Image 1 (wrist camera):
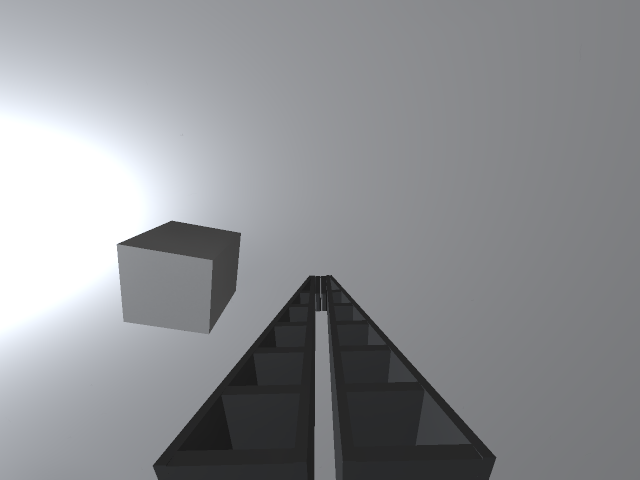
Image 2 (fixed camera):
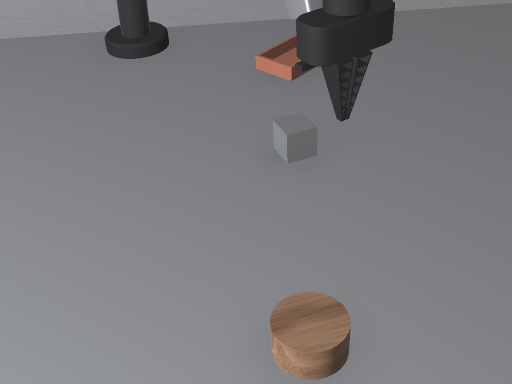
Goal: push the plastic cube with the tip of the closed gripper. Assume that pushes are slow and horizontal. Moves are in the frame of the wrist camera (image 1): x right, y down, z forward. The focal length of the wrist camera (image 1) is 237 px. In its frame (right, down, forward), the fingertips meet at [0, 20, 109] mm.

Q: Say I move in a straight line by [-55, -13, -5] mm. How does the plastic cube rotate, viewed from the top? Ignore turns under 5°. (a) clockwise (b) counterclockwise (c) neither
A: b

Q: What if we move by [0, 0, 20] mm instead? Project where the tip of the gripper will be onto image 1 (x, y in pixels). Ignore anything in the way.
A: [320, 276]
